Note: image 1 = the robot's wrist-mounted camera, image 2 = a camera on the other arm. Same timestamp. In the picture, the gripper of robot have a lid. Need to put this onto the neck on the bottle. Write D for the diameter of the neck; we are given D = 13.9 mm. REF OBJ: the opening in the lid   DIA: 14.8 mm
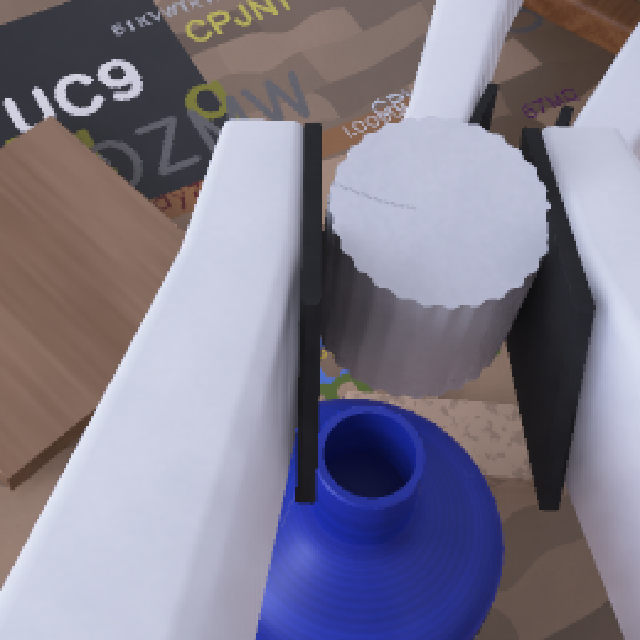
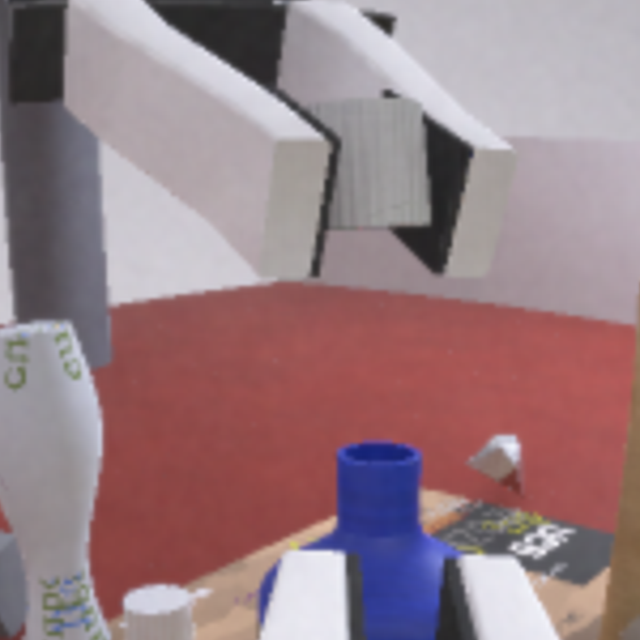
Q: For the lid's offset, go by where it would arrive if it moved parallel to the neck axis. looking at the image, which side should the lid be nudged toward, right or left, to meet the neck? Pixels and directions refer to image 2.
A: right
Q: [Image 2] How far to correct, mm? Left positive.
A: -1.4 mm
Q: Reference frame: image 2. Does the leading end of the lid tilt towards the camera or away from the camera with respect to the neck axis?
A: Towards
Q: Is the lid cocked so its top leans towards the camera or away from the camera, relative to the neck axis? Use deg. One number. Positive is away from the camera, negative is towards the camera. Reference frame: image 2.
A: 4
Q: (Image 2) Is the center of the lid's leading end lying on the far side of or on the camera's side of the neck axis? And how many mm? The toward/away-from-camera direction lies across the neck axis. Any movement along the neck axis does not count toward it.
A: Far side, 0.9 mm
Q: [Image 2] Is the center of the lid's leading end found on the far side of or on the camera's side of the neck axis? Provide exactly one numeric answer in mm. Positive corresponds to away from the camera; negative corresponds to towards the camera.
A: 0.9
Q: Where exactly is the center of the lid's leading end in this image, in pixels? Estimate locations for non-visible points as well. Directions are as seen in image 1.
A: (409, 308)
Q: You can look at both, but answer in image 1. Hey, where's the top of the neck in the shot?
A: (370, 454)
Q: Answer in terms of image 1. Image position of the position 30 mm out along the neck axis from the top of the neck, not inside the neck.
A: (393, 328)
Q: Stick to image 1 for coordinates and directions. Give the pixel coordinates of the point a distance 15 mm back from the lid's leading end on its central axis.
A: (433, 232)
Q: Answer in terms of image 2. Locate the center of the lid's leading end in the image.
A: (369, 227)
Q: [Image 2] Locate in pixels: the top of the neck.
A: (378, 452)
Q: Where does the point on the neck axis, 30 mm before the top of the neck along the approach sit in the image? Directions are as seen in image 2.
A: (378, 268)
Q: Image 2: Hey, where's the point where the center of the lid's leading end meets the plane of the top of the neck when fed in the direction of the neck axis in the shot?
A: (370, 451)
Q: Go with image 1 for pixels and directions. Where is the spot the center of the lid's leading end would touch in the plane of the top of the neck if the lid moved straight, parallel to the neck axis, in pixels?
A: (377, 465)
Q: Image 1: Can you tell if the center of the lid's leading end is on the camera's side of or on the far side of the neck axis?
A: Camera's side
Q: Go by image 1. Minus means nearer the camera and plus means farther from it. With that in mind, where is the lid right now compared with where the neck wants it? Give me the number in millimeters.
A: -1.2 mm
